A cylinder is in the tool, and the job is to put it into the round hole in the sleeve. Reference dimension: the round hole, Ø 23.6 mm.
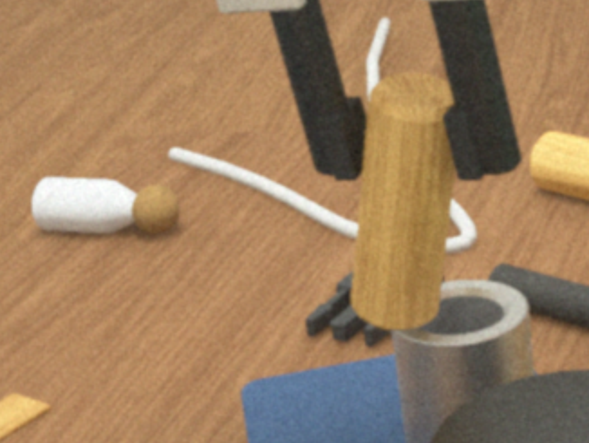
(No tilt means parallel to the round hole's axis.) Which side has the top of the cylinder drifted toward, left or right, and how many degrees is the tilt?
Right, 11°
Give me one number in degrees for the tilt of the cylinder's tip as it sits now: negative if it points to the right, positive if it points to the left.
+11°
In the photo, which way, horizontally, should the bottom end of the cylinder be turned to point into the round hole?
Right
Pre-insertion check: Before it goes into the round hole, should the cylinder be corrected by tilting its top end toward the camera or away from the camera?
Its top end should be tilted 10° away from the camera.
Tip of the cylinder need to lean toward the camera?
Yes
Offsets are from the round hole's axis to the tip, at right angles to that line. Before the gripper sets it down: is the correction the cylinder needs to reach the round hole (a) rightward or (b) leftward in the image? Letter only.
a
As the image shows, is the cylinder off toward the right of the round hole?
No
